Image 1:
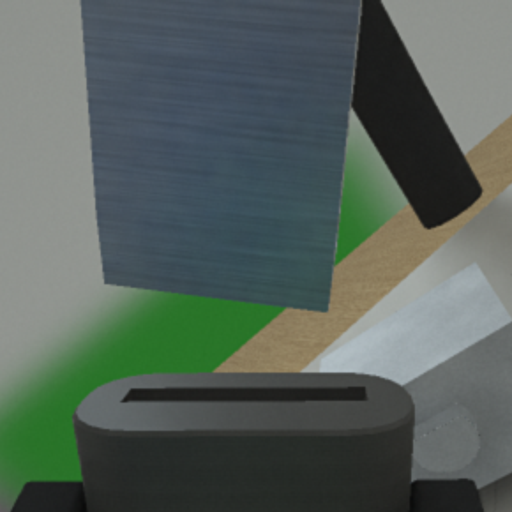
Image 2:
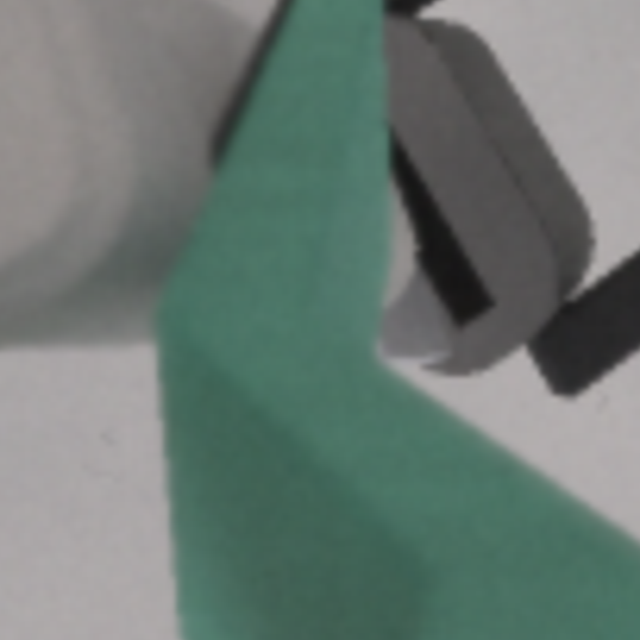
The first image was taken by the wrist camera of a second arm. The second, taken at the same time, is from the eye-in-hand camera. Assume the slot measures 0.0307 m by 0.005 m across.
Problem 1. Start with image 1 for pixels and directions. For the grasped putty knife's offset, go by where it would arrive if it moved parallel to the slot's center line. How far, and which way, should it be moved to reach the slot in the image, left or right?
3.1 mm right

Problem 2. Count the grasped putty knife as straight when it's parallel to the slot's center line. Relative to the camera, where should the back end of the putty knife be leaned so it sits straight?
Away from the camera

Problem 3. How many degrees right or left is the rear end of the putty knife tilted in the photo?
4° right.
